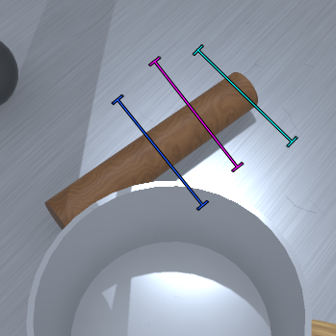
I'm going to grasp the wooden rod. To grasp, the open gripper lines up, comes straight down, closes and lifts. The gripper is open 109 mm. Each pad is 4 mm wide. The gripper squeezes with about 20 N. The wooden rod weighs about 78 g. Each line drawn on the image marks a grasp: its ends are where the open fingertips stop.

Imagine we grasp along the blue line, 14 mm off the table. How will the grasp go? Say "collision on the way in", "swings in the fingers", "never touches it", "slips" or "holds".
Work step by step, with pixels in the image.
Open fingertips: (117, 99) and (202, 205)
Way in: clear.
The fingers overlap it by 17 mm from their tips.
Width at the pads: 31 mm
Once gripped, the pads press on it about 5° from head-on.
Weight: about 78 g
Center of mass: (157, 151), 2 mm horizontally from the middle of where it's gripped
The pads can hold that.
Answer: holds
